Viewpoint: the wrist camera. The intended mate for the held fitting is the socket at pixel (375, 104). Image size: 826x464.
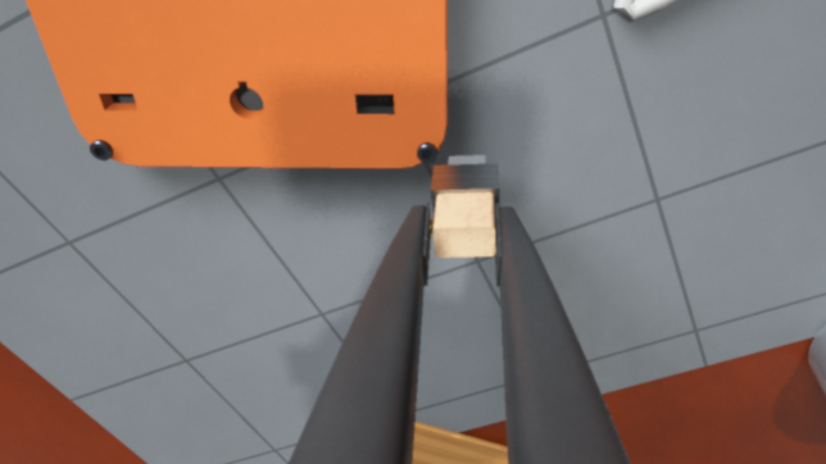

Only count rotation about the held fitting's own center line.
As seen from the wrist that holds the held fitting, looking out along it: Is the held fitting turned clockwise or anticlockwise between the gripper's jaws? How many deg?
Anticlockwise, 3°
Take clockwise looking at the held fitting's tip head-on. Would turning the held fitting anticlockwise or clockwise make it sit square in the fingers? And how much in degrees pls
Anticlockwise, 3°
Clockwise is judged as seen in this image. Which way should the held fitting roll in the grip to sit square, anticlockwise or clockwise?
Clockwise
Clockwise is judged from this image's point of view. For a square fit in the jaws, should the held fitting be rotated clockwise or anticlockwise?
Clockwise
